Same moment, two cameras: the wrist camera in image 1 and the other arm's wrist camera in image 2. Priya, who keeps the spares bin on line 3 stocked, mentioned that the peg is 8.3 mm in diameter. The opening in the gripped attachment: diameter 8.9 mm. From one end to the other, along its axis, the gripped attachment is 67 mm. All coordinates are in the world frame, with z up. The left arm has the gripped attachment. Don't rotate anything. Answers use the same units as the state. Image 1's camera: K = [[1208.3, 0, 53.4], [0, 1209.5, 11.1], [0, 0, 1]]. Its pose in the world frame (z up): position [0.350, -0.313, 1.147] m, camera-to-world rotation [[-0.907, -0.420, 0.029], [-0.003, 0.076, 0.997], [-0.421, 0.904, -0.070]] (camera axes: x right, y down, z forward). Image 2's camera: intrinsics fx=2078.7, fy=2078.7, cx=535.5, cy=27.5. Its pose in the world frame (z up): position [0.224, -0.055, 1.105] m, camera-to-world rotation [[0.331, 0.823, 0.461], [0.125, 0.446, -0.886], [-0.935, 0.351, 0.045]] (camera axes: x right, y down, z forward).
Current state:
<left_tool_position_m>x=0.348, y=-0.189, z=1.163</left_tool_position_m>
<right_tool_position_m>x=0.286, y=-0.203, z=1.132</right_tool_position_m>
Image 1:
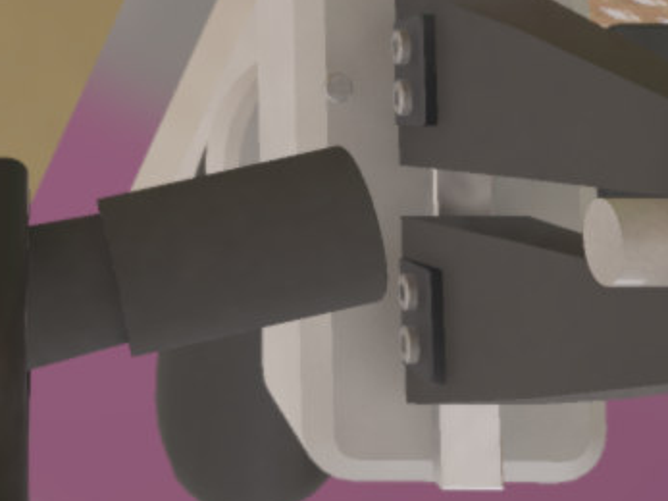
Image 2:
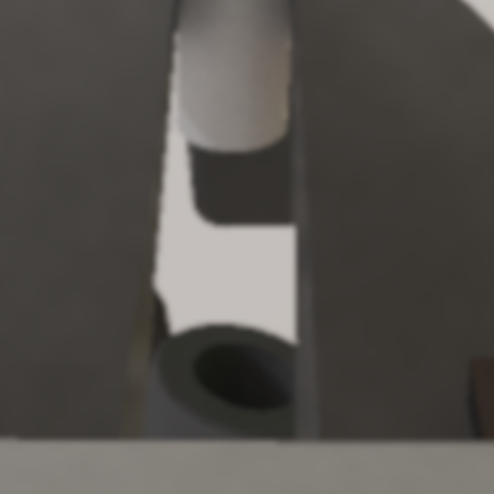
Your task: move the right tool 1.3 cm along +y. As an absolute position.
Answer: x=0.286, y=-0.190, z=1.132
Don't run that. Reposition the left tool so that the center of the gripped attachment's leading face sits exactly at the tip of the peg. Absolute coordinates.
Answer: x=0.326, y=-0.189, z=1.155
